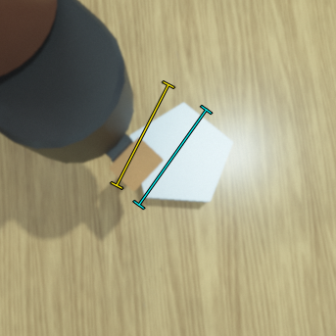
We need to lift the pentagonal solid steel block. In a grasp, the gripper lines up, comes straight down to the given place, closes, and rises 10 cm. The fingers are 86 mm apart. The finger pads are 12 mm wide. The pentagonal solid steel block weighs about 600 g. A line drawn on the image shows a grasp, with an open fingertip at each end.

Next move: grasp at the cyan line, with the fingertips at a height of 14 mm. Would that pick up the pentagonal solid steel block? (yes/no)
yes
